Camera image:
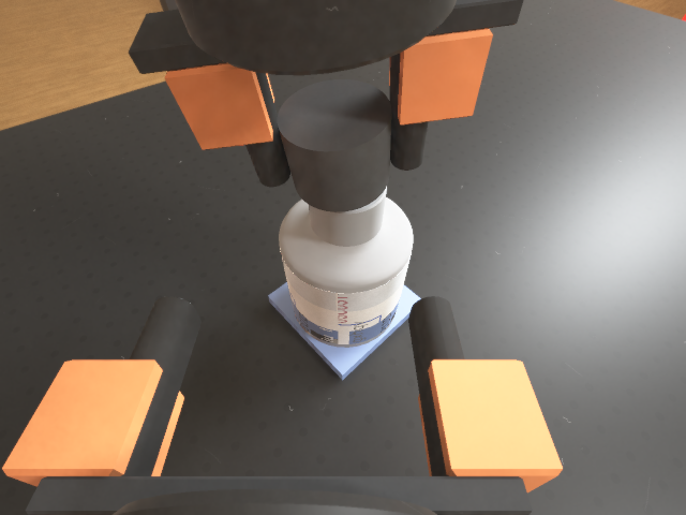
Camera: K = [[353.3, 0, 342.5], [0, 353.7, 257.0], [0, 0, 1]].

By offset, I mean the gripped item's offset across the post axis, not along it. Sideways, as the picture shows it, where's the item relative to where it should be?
Too far left

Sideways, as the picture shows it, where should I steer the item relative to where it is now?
Further right

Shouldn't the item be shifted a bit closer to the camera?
No

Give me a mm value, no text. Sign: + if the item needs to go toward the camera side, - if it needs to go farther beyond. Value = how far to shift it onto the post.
-1

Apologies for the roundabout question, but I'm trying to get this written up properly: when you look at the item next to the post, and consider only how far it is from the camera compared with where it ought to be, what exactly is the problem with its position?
It's too close to the camera

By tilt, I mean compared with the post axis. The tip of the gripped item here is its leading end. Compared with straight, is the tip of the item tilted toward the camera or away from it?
The tip is tilted 5° away from the camera.

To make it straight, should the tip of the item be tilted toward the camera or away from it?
The tip should be tilted 5° toward the camera.

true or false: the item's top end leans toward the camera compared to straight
true

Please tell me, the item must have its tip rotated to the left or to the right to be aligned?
To the left.
